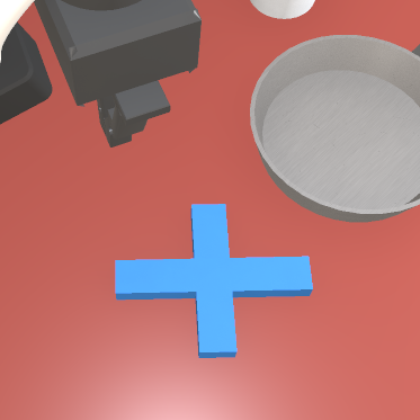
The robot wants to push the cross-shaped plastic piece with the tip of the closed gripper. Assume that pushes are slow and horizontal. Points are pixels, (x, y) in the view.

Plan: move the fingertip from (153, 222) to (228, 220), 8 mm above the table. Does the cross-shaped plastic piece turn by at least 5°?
Yes

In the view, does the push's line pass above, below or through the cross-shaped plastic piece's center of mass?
Above it

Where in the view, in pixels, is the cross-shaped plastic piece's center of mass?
(212, 278)

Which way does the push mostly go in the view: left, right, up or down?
right
